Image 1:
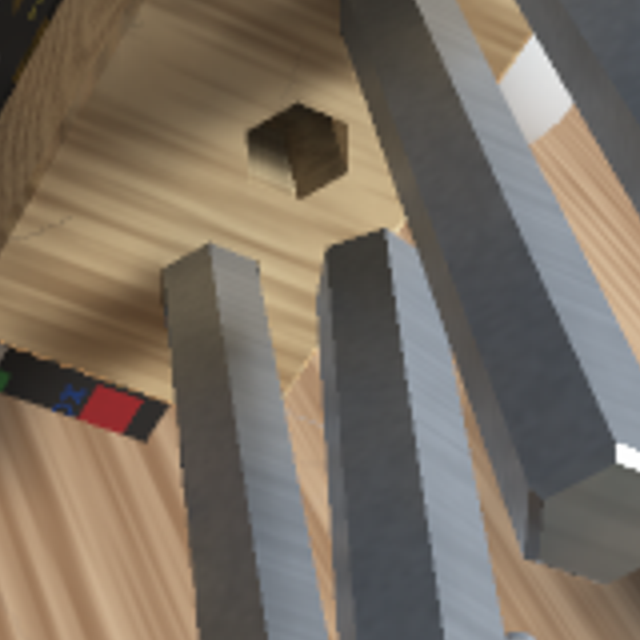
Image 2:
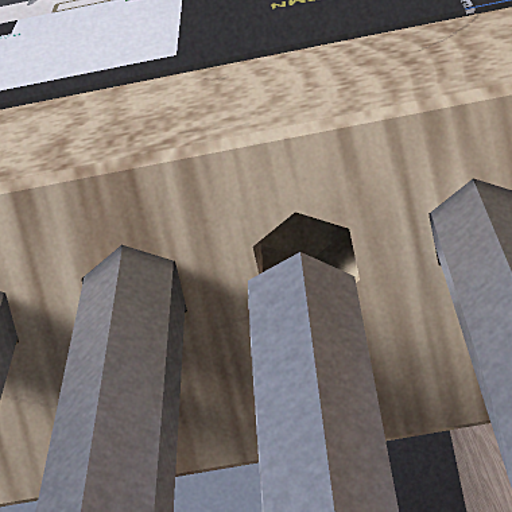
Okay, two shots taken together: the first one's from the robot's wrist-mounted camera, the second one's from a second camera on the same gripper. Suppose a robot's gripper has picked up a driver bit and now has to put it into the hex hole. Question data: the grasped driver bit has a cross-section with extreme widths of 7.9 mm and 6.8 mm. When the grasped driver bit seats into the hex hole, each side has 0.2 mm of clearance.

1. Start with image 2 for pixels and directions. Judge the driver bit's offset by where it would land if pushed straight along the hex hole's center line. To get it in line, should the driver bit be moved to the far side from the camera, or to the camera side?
To the far side from the camera, 3.3 mm.
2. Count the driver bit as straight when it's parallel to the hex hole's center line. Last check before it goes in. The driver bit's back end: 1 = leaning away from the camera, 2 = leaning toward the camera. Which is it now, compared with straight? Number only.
1
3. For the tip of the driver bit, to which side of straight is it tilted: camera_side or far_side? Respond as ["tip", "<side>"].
["tip", "camera_side"]
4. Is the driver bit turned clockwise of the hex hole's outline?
Yes.
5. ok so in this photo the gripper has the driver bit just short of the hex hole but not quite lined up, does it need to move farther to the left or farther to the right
farther to the right
